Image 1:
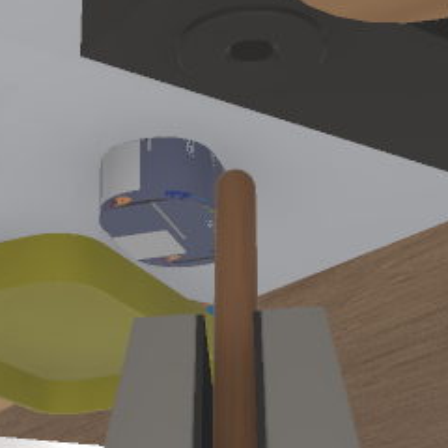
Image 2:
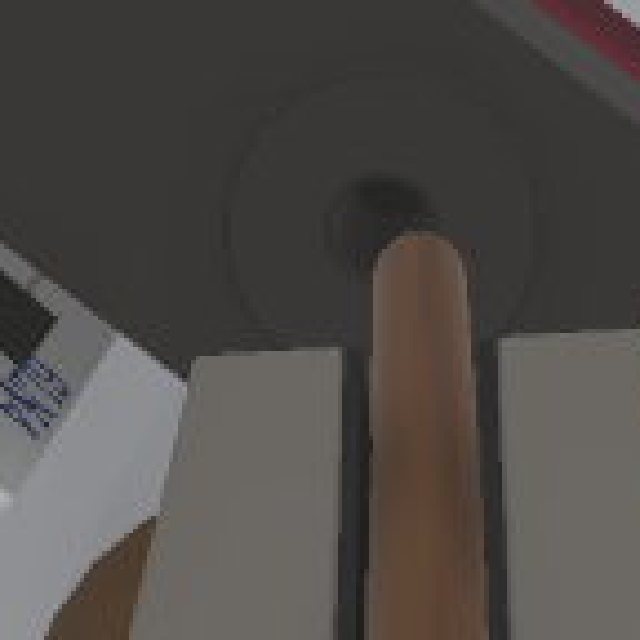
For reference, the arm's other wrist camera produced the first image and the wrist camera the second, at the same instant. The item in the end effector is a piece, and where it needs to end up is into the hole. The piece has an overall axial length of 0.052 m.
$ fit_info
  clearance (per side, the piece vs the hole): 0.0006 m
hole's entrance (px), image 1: (252, 53)
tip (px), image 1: (235, 172)
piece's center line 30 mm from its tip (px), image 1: (236, 386)
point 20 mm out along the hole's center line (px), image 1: (260, 183)
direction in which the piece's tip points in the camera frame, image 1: [0.00, -0.76, 0.65]
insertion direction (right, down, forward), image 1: [-0.04, -0.85, 0.52]
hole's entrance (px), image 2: (381, 230)
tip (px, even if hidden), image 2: (419, 262)
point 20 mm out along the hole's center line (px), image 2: (365, 297)
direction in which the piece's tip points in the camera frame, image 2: [-0.01, -0.15, 0.99]
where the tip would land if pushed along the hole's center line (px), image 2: (428, 207)
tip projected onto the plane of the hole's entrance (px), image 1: (230, 60)
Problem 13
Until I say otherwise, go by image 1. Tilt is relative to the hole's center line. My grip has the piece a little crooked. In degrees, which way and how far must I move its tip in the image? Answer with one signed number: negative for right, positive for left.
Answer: 2°
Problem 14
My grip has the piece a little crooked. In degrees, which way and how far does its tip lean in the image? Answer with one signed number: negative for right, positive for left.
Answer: -2°
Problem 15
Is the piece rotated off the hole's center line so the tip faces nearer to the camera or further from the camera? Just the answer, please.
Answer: further
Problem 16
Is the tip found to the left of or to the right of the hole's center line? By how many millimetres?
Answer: left, 3 mm
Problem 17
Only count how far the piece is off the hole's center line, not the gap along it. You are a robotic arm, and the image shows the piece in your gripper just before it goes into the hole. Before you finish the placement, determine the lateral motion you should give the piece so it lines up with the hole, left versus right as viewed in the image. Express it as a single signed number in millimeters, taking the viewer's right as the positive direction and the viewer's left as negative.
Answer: +3 mm
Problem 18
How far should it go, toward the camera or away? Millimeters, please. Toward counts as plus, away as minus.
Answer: +1 mm
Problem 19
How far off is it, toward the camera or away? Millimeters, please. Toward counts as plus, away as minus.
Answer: -1 mm
